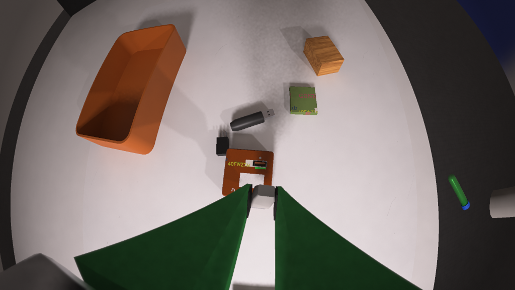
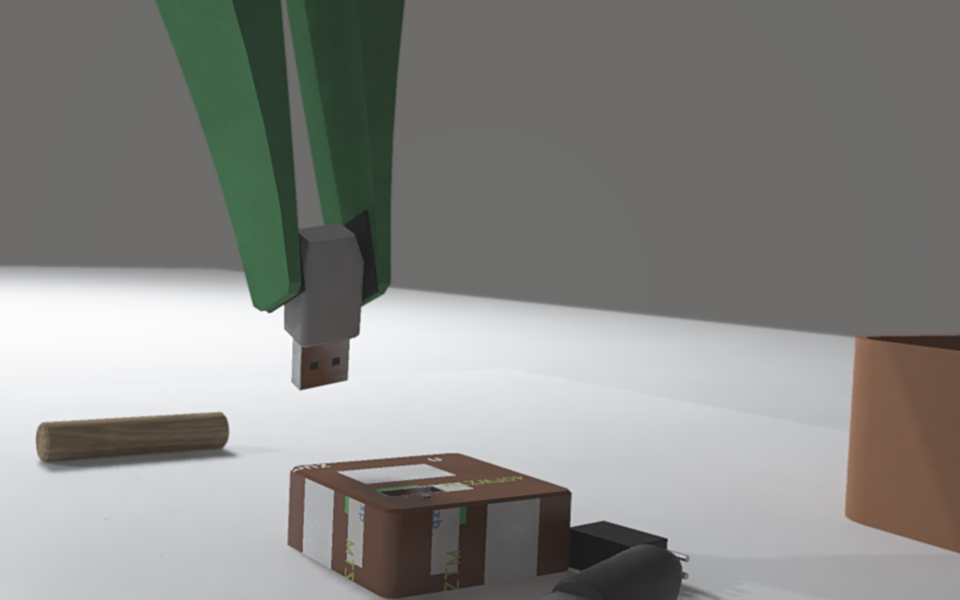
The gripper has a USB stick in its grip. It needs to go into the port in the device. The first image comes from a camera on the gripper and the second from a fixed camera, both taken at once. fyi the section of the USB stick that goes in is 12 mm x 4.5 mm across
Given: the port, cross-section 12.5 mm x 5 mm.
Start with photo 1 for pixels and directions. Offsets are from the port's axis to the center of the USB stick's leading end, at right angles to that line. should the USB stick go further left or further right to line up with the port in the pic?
further right
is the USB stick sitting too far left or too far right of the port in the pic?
too far left
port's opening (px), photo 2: (411, 491)
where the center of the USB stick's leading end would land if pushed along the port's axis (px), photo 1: (258, 205)
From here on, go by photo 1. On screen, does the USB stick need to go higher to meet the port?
Yes
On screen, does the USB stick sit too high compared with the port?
No
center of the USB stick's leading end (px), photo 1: (257, 205)
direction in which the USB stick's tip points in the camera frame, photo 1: [-0.15, 0.55, 0.82]
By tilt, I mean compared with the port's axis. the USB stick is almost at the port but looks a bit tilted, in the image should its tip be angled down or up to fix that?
its tip should be angled up.
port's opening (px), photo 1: (259, 163)
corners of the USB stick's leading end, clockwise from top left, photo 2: (290, 382), (339, 372), (348, 381), (299, 391)
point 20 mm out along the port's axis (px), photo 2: (415, 390)
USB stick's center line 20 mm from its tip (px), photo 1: (262, 198)
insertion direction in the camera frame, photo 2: [-0.04, 1.00, 0.05]
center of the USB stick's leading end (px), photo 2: (319, 382)
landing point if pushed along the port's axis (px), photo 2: (317, 457)
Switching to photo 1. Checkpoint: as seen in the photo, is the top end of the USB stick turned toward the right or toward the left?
right
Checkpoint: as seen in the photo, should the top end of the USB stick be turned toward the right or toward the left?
left
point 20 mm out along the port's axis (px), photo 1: (259, 159)
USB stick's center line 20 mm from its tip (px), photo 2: (322, 300)
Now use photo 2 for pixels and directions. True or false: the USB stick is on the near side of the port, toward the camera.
False
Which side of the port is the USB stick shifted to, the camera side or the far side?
The far side, 31.5 mm.
